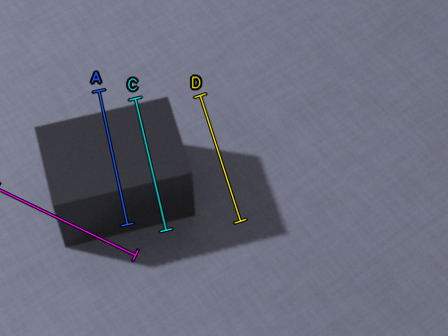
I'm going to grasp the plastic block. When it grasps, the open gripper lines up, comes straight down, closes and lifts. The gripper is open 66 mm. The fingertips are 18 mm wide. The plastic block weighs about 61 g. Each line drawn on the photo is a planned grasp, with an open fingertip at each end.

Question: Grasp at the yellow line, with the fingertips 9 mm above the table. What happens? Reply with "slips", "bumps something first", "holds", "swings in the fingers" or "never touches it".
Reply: never touches it
